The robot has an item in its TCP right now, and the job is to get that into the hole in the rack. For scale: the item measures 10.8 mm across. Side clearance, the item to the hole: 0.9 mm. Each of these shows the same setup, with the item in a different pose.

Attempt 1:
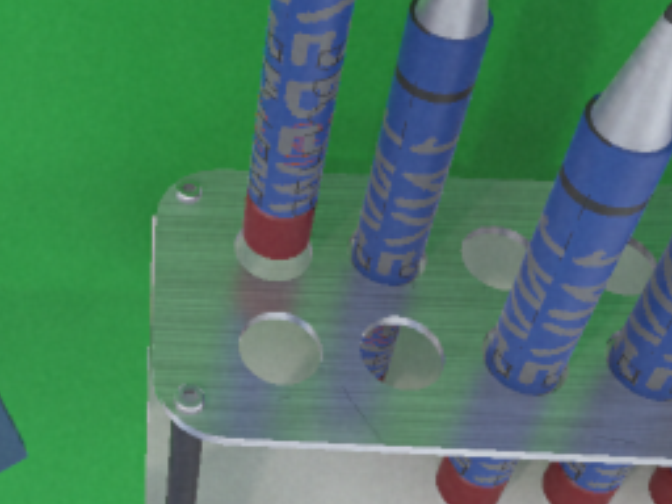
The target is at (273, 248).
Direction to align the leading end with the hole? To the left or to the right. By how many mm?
0.0 mm
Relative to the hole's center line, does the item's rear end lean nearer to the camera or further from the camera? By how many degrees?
0.0 degrees

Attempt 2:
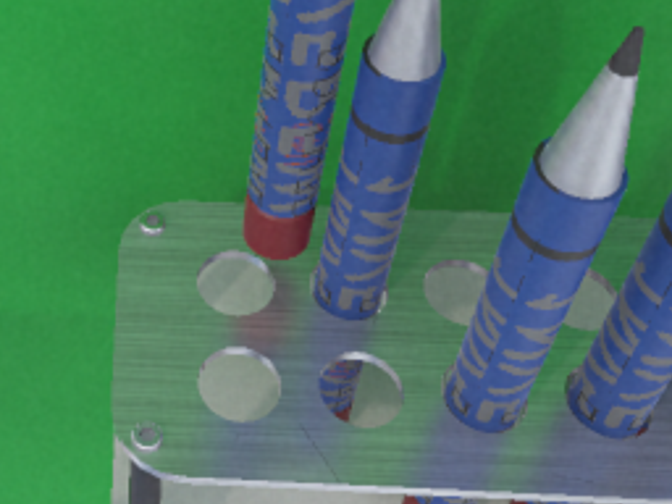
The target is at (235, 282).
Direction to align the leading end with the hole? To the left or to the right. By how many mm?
5.3 mm left
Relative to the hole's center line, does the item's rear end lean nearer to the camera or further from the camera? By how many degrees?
0.0 degrees

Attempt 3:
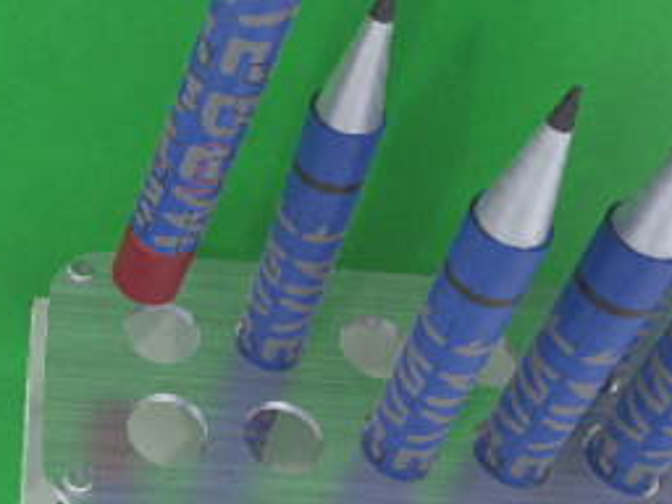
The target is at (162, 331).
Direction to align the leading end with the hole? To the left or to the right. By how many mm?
4.6 mm right
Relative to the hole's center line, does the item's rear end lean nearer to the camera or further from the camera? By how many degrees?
6.5 degrees further

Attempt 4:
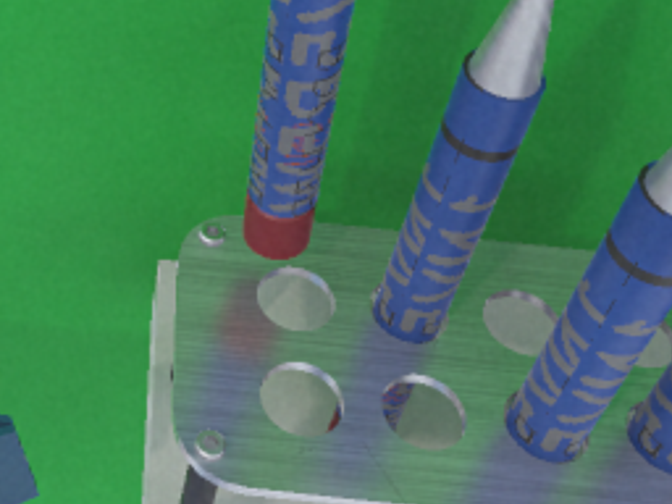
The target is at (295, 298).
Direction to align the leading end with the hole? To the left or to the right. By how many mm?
5.7 mm right
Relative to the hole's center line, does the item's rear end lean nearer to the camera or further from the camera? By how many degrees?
3.4 degrees nearer

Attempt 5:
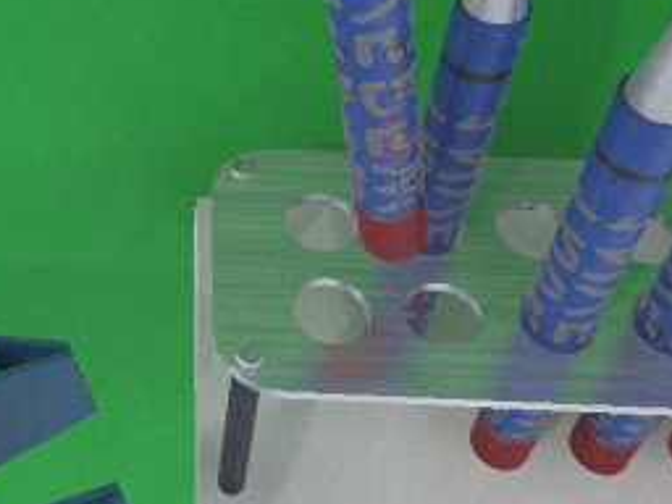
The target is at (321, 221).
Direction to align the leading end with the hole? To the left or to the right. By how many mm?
11.9 mm left

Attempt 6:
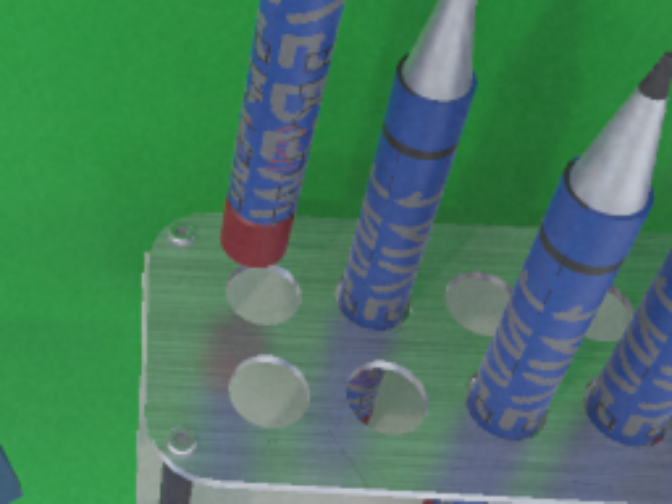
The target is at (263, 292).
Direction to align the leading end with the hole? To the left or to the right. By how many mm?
2.9 mm right
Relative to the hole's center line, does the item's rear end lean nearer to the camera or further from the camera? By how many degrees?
1.3 degrees further

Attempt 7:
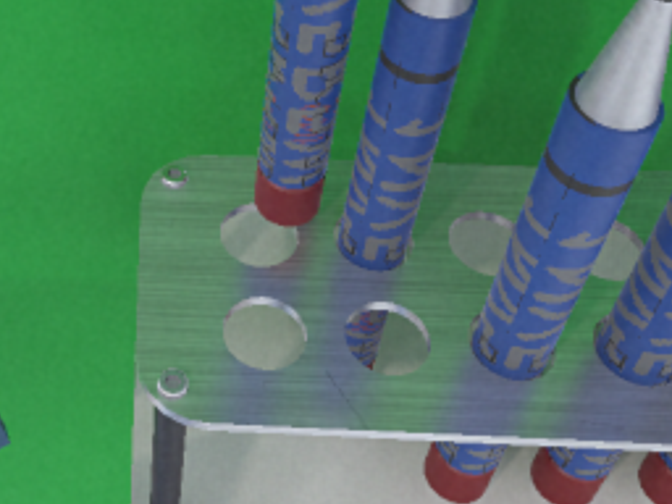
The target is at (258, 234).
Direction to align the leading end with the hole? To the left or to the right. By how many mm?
3.6 mm left
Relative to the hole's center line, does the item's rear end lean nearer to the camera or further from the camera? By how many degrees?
5.6 degrees nearer

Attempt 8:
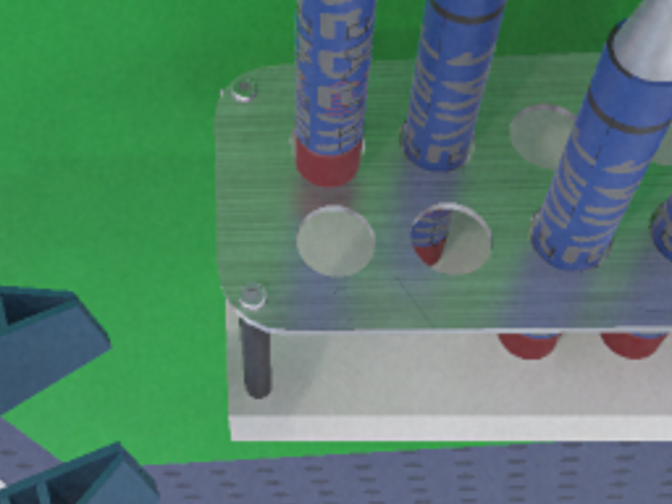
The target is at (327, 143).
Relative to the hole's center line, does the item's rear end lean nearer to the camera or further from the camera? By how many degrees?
0.0 degrees
